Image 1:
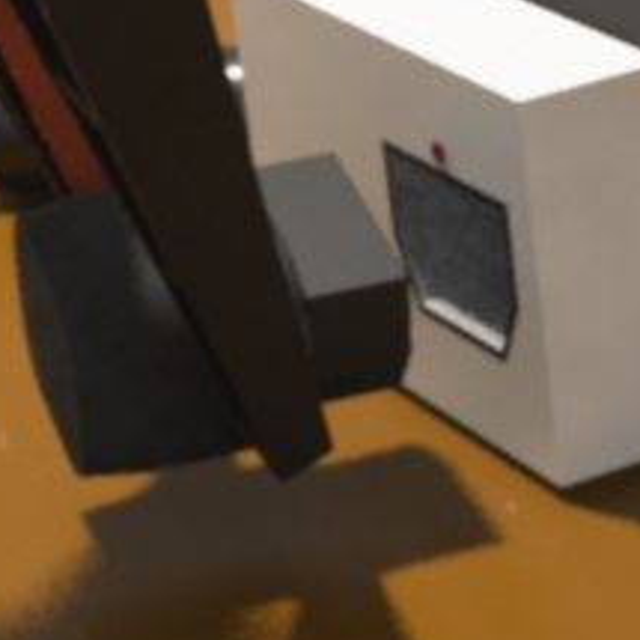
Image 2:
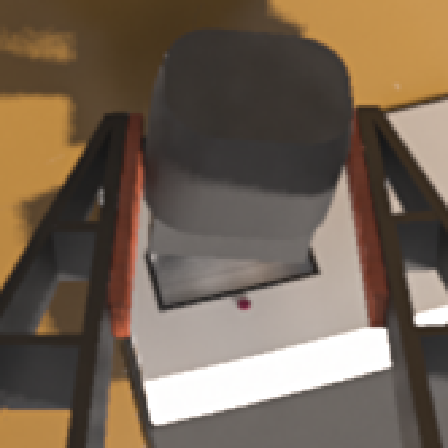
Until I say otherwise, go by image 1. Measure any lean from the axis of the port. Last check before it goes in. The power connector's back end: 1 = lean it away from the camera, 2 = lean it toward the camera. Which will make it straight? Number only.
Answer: 2
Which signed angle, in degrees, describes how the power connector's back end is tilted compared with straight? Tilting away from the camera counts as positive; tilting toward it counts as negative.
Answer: +8.9°
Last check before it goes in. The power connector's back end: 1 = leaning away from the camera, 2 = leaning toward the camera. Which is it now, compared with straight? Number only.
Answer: 1
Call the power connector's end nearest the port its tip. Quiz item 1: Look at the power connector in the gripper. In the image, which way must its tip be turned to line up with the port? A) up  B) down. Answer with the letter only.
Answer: A
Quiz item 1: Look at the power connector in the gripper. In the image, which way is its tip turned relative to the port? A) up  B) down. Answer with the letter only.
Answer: B
